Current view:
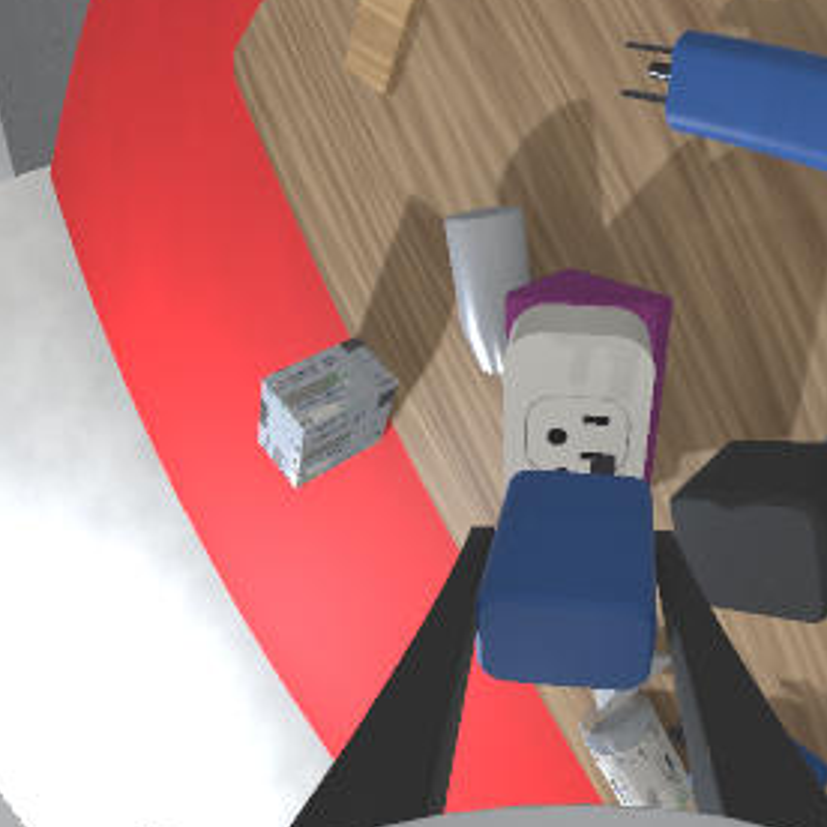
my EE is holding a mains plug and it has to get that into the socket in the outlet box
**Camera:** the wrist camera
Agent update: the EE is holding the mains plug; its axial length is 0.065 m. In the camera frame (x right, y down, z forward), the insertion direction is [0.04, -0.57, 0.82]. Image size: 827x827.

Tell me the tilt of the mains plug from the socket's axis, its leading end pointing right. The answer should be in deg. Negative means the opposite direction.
2
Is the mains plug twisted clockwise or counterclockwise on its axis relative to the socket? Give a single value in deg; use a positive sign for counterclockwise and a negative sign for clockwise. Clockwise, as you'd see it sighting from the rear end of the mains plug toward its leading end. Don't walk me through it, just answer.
1
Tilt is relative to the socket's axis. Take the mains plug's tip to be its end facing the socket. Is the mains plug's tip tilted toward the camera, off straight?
No.
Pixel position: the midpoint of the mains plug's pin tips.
(583, 475)
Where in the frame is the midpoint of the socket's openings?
(577, 437)
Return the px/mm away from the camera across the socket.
2.9
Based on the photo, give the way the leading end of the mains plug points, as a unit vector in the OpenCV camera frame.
[0.08, -0.50, 0.86]
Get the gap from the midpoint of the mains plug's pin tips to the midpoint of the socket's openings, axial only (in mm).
18.5 mm
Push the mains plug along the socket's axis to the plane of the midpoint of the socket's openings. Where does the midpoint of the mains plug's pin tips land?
(584, 438)
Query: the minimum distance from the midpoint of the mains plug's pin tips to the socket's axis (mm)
2.3 mm
